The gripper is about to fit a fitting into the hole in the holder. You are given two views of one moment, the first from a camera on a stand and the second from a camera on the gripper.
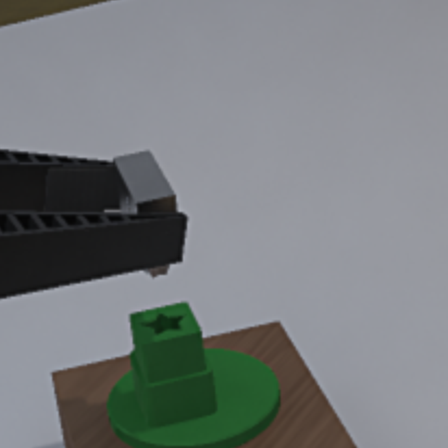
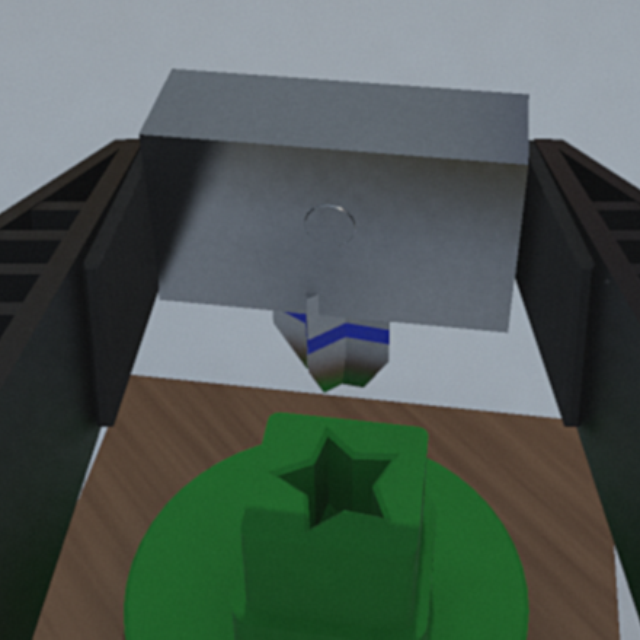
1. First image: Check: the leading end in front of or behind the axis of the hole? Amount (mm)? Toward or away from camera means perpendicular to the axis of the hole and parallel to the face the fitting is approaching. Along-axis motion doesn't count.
0 mm

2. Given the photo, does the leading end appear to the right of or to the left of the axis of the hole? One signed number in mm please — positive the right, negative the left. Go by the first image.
0
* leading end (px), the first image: (157, 272)
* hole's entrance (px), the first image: (164, 322)
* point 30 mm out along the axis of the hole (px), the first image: (153, 246)
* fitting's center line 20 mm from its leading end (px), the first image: (149, 220)
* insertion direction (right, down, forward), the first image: [0.13, 0.90, 0.42]
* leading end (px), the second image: (338, 371)
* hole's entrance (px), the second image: (338, 479)
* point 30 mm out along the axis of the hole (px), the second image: (338, 309)
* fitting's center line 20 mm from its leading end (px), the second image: (338, 242)
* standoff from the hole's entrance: 20 mm
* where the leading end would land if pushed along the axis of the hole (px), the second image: (338, 480)
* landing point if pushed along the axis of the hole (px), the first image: (164, 322)
